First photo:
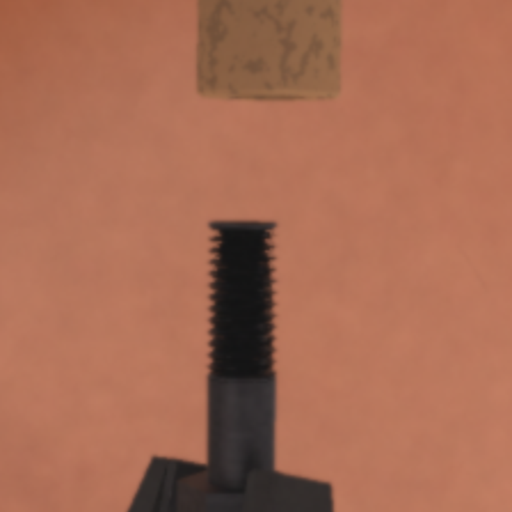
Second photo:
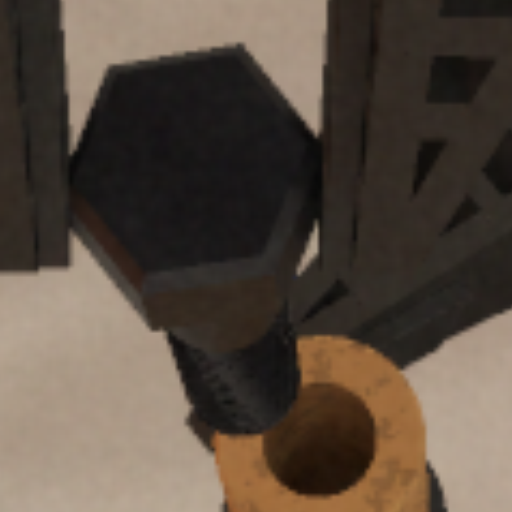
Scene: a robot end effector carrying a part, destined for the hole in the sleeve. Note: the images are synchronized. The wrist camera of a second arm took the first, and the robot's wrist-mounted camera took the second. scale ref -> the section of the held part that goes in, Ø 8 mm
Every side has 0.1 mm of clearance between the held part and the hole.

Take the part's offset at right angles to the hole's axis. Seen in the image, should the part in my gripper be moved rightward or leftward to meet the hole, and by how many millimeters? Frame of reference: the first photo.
Rightward, 2.7 mm

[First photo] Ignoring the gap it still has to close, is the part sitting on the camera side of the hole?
No

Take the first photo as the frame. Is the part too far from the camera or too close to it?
Too far from the camera, by 3.5 mm.
